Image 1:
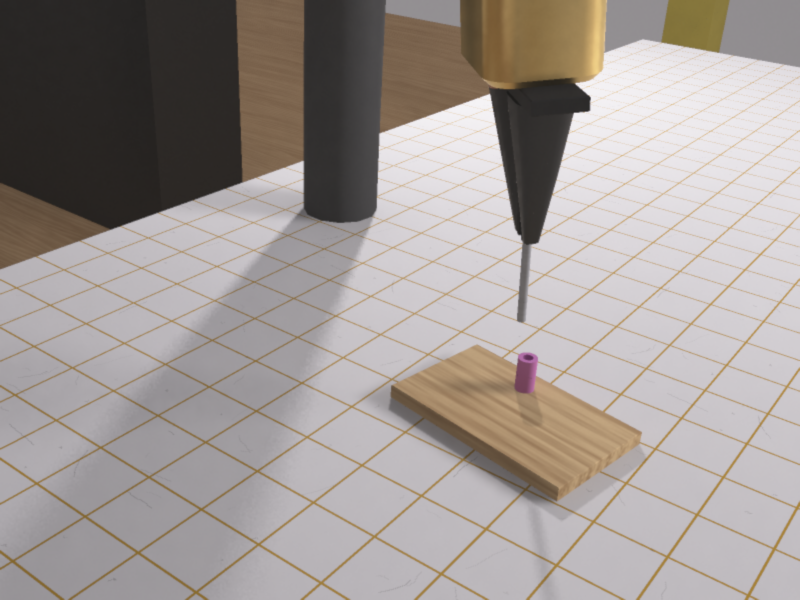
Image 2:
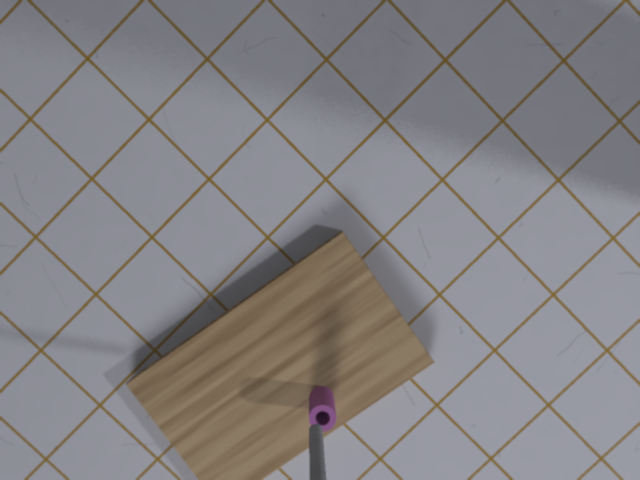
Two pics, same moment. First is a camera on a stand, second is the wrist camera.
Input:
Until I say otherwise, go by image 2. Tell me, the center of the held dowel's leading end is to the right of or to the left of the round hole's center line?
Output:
left
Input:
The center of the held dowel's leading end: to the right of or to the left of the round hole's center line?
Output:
left
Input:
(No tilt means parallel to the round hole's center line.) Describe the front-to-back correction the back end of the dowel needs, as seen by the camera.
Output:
Leaning away from the camera
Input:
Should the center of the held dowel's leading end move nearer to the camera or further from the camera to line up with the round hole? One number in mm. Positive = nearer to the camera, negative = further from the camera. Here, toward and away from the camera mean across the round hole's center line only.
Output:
-6.5
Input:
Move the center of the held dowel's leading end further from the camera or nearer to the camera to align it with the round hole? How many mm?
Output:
further, 6.5 mm
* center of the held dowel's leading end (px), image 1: x=521, y=320
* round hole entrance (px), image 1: x=528, y=357
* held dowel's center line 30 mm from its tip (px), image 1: x=525, y=261
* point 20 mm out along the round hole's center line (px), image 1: x=532, y=320
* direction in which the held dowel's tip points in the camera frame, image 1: [-0.01, 0.89, 0.46]
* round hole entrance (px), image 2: x=322, y=418
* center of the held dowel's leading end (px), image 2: x=315, y=430
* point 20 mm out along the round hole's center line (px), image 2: x=324, y=448
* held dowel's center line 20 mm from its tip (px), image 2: x=317, y=464
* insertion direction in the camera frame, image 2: [-0.01, -0.08, 1.00]
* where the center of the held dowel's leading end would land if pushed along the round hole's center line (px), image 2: x=315, y=400
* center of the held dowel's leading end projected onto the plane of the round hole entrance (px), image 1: x=516, y=360
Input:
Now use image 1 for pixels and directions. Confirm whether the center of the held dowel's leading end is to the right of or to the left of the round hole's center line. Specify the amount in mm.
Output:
left, 5.2 mm
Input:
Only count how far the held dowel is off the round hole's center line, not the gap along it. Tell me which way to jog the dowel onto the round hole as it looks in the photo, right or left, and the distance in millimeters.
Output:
Right, 5.2 millimeters
